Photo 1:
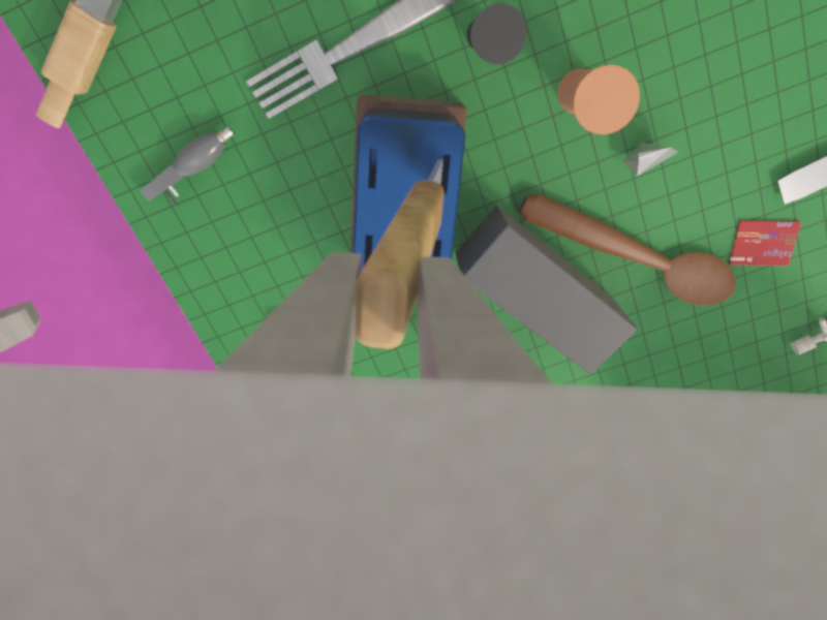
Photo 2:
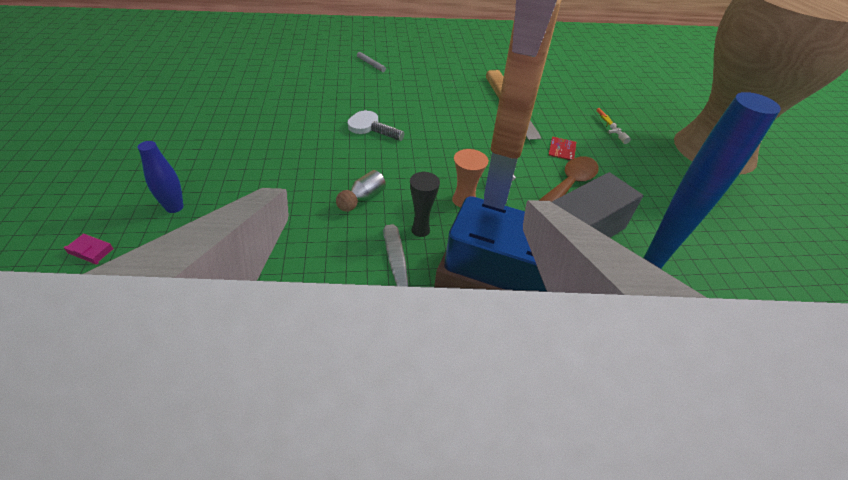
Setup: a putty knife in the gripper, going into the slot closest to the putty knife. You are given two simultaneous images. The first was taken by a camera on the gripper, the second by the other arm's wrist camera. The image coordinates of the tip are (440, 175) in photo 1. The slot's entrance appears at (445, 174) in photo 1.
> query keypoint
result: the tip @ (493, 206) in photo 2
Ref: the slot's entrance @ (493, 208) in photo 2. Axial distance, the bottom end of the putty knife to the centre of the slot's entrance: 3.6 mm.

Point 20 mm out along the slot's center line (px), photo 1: (448, 185)
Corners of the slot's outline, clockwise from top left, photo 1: (443, 154), (451, 154), (446, 194), (439, 193)
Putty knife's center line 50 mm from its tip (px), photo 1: (426, 207)
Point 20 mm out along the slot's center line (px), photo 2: (499, 184)
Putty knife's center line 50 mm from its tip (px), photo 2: (506, 148)
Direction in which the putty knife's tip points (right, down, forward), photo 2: [-0.02, 0.58, 0.81]
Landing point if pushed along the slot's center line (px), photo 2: (492, 210)
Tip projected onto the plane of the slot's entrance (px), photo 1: (439, 173)
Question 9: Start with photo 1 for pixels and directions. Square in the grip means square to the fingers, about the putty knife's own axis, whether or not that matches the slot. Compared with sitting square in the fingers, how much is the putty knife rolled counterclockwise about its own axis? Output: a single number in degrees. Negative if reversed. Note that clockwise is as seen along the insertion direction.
-1
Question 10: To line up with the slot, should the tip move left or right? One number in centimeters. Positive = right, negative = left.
0.22
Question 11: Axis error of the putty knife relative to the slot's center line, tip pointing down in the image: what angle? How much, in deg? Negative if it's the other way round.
0
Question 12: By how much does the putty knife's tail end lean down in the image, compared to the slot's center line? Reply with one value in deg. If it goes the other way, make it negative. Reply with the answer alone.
0
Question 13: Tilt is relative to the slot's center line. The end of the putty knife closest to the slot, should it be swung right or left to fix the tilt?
It should be swung left.
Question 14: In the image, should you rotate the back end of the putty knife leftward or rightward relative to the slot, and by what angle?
Rightward, 9°
